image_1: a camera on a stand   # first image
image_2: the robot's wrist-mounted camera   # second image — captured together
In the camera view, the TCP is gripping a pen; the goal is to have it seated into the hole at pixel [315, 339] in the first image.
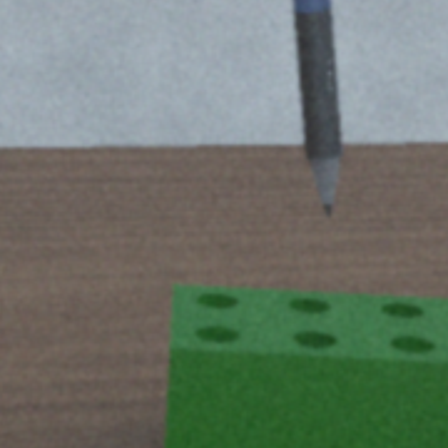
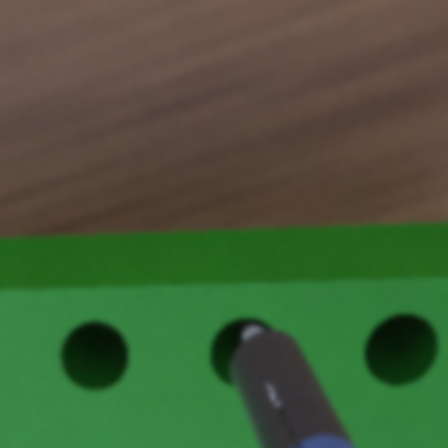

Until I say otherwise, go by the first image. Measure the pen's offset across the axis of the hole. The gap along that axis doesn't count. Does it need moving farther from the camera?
Yes.
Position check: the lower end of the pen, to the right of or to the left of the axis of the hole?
right
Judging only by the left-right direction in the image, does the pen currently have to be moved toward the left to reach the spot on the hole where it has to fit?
Yes
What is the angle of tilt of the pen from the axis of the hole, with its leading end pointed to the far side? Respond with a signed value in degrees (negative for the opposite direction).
-3
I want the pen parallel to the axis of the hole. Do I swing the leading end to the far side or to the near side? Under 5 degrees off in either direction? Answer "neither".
neither
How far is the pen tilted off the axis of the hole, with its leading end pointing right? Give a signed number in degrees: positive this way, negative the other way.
9
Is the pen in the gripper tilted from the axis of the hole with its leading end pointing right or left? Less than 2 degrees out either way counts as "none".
right
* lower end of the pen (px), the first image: (328, 217)
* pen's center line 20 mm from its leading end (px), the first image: (322, 131)
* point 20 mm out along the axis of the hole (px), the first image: (321, 261)
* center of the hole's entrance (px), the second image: (245, 353)
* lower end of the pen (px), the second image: (249, 328)
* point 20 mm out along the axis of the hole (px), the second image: (244, 390)
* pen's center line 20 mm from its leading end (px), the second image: (274, 381)
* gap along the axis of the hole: 35.1 mm
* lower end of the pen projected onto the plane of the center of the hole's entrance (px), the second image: (249, 269)
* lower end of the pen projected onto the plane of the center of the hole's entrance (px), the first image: (317, 358)
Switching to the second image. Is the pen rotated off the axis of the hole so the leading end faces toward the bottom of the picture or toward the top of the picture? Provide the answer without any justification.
up
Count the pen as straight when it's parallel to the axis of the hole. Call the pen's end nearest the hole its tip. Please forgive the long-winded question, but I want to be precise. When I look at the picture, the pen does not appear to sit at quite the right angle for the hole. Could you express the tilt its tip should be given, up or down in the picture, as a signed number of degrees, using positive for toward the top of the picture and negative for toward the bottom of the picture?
-3°
